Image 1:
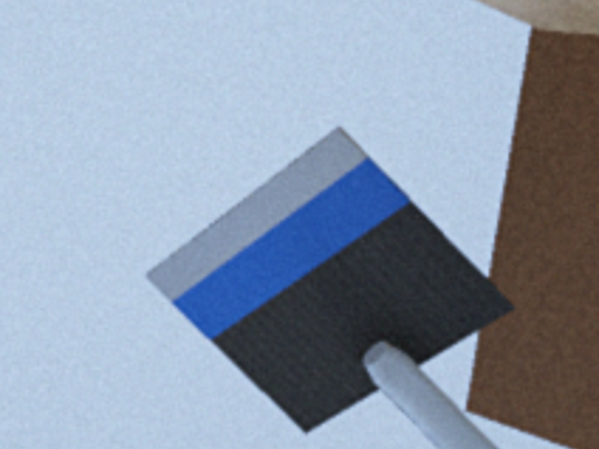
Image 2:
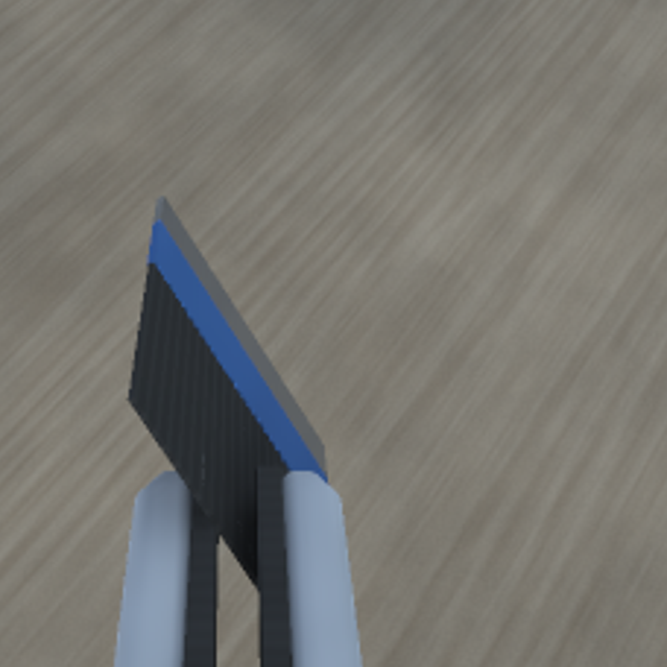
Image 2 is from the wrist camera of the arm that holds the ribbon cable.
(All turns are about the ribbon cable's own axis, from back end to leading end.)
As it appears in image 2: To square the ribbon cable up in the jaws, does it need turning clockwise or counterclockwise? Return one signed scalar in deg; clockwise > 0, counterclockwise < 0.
30
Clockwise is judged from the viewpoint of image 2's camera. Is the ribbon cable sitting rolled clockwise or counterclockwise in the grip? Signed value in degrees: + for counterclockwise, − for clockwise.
30
